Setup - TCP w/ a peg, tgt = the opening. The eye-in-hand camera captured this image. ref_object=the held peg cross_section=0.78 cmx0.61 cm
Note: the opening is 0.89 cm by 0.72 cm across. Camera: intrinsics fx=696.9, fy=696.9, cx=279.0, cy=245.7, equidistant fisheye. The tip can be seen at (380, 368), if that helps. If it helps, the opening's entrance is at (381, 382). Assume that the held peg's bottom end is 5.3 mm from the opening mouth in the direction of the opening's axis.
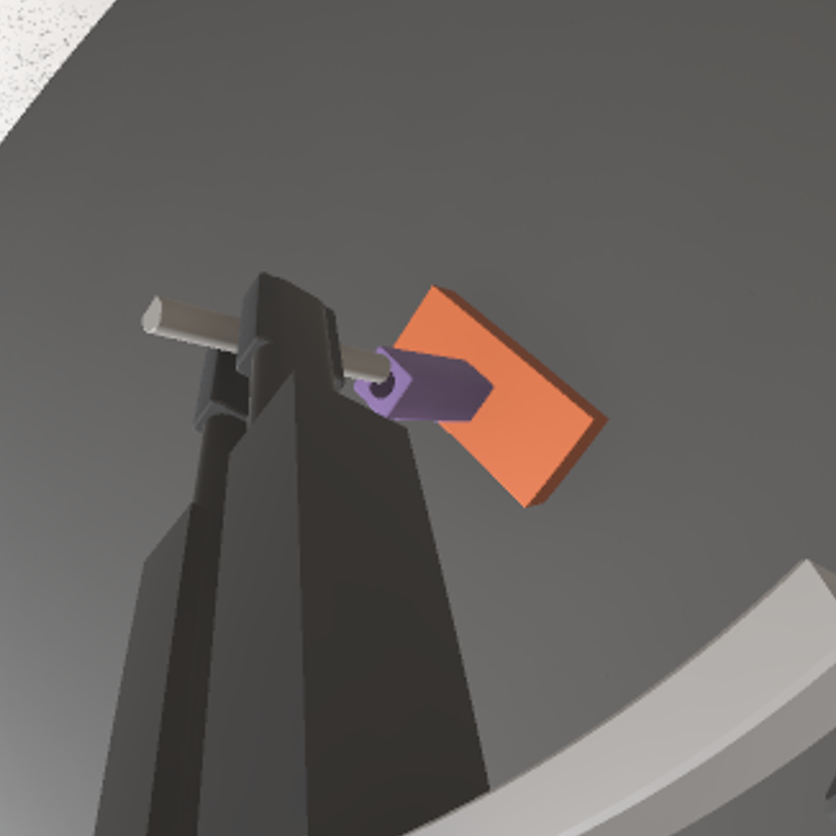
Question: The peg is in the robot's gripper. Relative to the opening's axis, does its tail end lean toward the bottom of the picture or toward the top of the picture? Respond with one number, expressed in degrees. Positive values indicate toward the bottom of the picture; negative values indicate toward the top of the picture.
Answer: -3
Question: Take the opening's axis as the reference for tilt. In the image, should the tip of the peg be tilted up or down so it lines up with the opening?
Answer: up
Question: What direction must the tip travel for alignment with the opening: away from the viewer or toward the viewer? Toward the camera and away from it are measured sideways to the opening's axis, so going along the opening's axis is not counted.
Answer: away
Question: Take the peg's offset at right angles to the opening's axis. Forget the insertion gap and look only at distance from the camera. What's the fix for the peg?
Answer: Move it away from the camera.
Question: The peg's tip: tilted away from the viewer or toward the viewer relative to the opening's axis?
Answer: toward
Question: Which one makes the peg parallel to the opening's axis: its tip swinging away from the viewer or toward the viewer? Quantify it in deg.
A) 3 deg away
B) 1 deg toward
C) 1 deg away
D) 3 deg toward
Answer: A
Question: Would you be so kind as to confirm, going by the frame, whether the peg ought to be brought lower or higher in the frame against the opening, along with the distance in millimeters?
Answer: Lower, 3.6 mm
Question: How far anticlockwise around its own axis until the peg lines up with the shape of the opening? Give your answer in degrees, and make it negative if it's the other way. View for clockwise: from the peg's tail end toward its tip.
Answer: 6
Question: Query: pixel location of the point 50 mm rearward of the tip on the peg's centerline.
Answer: (236, 334)
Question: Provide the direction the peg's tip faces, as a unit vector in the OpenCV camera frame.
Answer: [0.73, 0.27, 0.62]
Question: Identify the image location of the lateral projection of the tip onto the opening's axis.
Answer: (369, 380)
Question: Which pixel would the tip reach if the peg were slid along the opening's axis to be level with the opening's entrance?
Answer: (392, 370)
